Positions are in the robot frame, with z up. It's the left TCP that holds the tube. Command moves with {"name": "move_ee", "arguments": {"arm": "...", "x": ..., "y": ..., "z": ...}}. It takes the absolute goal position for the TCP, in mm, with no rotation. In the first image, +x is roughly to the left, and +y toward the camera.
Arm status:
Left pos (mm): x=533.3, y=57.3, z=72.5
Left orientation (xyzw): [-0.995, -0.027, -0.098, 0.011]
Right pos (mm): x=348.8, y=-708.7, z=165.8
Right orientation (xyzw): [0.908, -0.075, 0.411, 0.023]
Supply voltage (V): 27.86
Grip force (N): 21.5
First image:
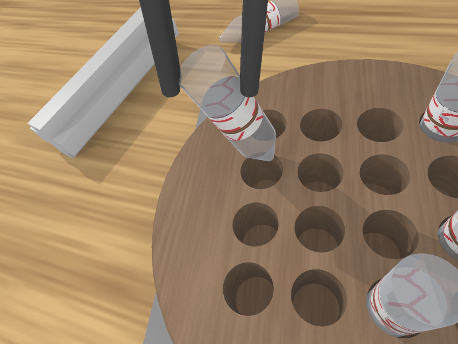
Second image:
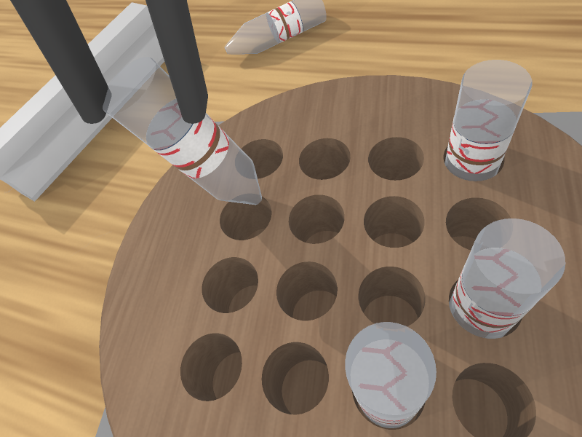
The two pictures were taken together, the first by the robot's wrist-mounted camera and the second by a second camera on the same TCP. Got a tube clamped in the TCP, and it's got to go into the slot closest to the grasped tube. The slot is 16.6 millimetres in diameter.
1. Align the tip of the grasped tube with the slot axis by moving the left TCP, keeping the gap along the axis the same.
{"name": "move_ee", "arguments": {"arm": "left", "x": 536.6, "y": 62.7, "z": 72.5}}
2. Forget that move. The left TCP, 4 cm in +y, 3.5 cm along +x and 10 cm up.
{"name": "move_ee", "arguments": {"arm": "left", "x": 568.3, "y": 97.3, "z": 172.5}}
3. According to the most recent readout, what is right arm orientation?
[0.908, -0.075, 0.411, 0.023]
